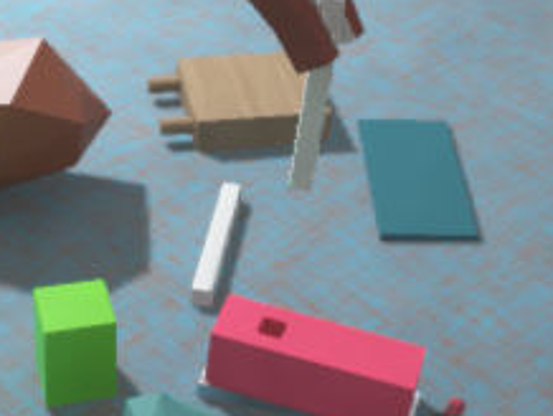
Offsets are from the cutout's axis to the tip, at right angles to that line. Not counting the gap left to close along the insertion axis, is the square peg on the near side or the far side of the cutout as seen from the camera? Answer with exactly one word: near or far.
far
